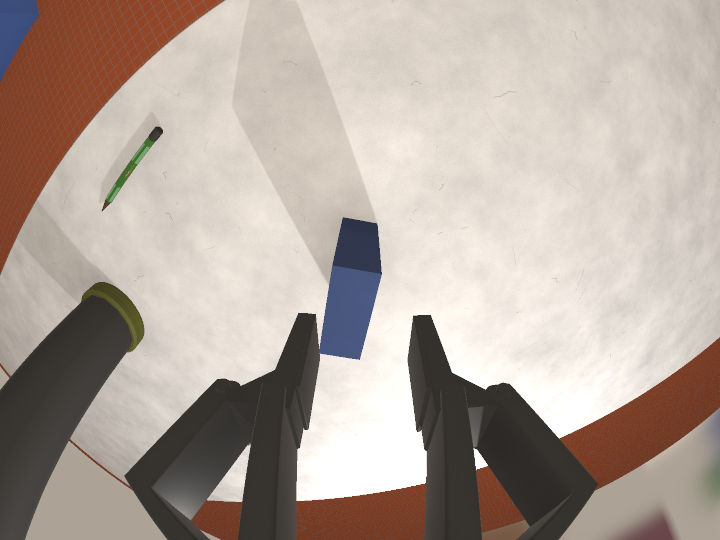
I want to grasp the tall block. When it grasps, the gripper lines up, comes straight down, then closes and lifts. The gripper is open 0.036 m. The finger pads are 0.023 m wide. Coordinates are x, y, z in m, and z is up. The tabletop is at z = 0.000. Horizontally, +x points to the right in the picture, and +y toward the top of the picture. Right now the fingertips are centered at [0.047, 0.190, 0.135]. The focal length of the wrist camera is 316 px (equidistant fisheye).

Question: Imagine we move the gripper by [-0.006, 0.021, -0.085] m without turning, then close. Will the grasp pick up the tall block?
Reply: No.
